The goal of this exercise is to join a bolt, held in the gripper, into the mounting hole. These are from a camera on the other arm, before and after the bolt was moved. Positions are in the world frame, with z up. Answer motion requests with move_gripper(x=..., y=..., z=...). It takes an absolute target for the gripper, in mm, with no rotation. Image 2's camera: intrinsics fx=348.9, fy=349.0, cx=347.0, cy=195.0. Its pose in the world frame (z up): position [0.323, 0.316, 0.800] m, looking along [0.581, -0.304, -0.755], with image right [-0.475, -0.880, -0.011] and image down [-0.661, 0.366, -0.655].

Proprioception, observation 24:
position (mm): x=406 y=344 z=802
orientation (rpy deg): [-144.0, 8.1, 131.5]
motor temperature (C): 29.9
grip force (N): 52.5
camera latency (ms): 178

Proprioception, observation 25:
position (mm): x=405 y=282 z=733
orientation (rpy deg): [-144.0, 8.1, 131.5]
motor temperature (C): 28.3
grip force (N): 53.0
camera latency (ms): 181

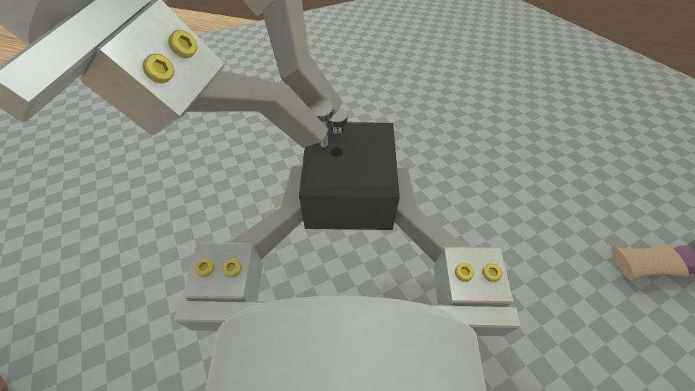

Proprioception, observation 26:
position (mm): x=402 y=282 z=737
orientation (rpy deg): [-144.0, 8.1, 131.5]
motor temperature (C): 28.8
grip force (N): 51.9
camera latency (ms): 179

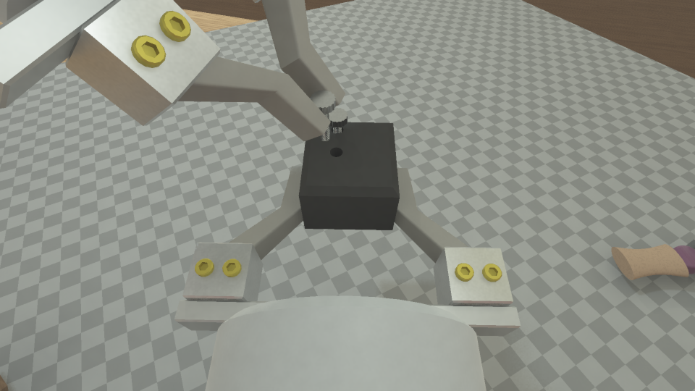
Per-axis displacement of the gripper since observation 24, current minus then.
x=-4 y=-62 z=-65
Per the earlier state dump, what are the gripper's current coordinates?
x=402 y=282 z=737
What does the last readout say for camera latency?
179 ms
